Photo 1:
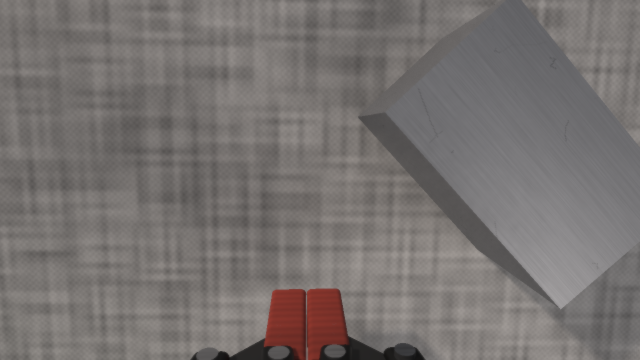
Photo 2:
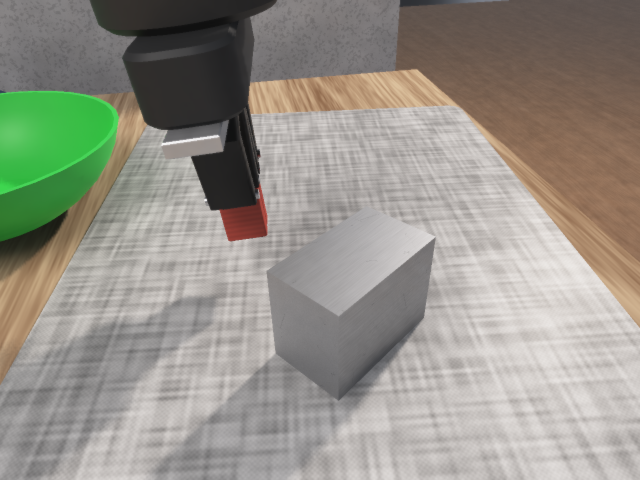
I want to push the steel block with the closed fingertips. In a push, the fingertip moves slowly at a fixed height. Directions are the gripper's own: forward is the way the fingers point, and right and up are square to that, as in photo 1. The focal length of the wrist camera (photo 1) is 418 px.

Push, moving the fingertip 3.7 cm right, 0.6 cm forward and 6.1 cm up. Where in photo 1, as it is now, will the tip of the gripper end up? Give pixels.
(436, 106)

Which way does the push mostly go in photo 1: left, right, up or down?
up

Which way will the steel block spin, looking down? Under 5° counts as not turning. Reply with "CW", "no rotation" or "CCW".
CW
